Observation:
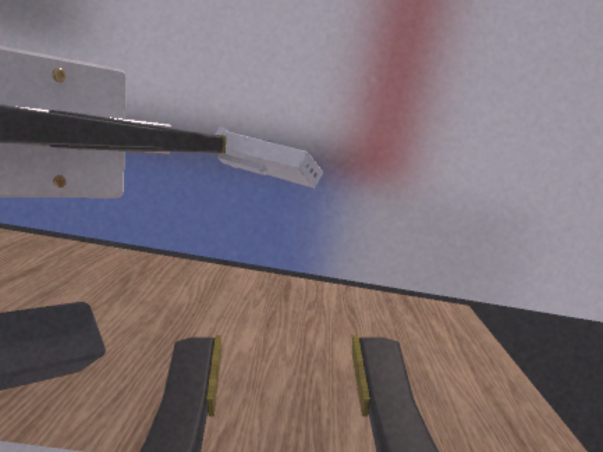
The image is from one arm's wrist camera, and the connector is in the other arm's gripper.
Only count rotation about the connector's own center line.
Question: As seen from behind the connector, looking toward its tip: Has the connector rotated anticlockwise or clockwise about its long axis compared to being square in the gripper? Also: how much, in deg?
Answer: anticlockwise, 29°
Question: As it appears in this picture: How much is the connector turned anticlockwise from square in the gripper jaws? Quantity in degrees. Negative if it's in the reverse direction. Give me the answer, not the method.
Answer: -29
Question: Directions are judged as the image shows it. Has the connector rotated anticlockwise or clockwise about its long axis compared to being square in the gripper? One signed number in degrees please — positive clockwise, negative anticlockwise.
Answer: 29
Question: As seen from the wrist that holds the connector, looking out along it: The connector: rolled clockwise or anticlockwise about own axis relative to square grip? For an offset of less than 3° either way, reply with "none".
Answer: anticlockwise
